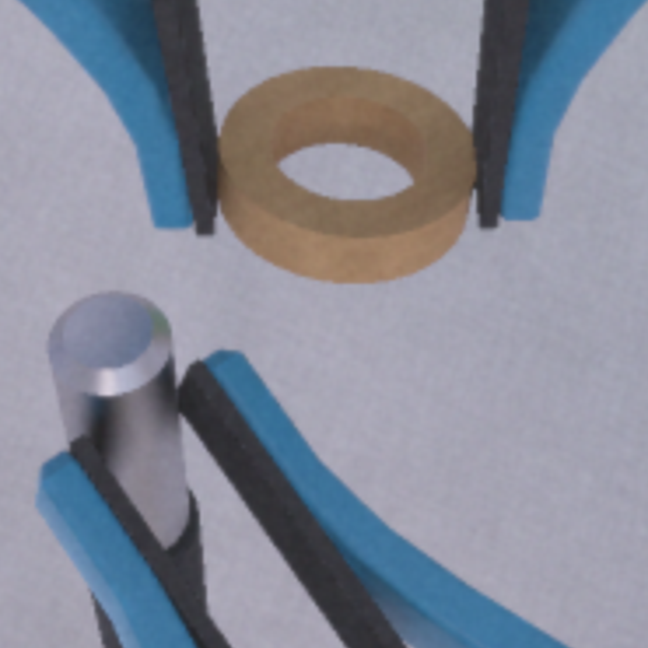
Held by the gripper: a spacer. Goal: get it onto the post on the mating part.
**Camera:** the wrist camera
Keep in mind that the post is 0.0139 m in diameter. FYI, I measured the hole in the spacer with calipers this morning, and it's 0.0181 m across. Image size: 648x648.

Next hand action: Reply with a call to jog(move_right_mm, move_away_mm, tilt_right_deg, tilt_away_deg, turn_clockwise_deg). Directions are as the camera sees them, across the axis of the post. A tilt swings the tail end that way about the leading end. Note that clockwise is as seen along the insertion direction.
jog(-27.5, -15.4, -4, -8, 0)
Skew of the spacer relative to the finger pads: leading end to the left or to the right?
left
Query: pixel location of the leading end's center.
(343, 194)
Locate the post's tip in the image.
(108, 332)
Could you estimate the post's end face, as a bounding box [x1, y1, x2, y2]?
[63, 295, 153, 369]
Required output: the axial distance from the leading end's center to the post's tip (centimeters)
0.35 cm
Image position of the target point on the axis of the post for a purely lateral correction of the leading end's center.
(105, 314)
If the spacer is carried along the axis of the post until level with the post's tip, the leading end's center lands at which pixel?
(342, 212)
